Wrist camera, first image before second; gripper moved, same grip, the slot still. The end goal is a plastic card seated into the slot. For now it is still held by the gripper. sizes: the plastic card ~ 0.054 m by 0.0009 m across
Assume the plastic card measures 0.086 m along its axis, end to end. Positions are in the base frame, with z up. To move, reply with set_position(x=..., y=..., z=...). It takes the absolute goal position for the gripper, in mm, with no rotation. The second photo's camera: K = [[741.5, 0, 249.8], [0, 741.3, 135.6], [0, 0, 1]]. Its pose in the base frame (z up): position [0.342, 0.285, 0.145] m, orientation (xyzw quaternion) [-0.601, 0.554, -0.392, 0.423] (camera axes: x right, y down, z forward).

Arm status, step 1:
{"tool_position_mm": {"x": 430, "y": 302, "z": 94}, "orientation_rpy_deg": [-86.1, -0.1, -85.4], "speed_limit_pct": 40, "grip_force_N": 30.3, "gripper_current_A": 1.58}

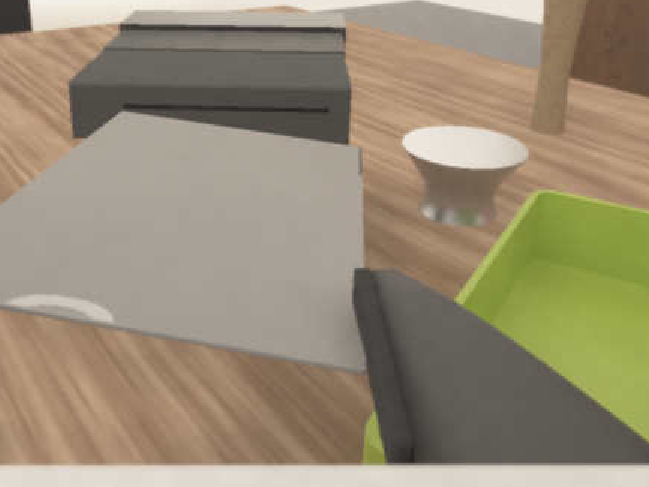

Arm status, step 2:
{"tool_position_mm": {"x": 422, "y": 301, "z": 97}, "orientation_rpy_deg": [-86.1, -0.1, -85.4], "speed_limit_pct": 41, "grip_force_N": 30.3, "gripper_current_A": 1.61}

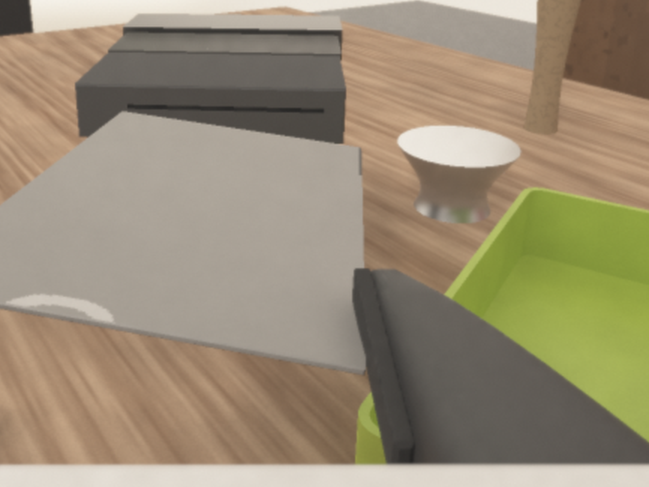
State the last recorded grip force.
30.3 N
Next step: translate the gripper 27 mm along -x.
set_position(x=395, y=301, z=97)
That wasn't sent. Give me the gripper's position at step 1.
{"x": 430, "y": 302, "z": 94}
